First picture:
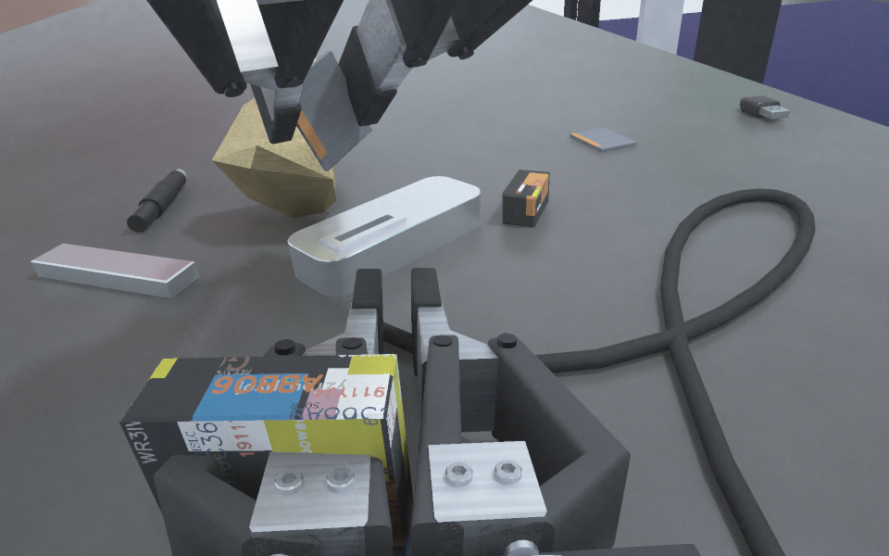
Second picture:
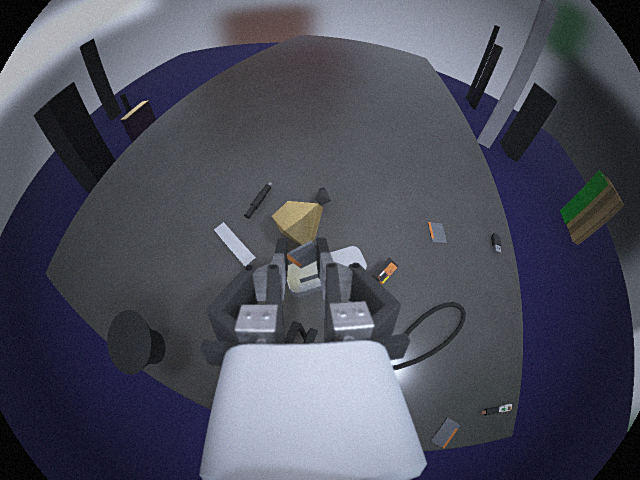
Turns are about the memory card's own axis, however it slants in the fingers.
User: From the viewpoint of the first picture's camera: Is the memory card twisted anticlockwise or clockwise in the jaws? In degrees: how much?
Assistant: Anticlockwise, 18.8 degrees

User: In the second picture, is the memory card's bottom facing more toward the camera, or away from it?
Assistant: Away

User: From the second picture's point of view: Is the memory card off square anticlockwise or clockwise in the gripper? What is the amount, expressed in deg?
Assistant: Anticlockwise, 18.8 degrees

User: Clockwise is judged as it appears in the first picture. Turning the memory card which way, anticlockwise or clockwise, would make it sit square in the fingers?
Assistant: Clockwise

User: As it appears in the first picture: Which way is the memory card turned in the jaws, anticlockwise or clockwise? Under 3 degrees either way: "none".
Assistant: Anticlockwise
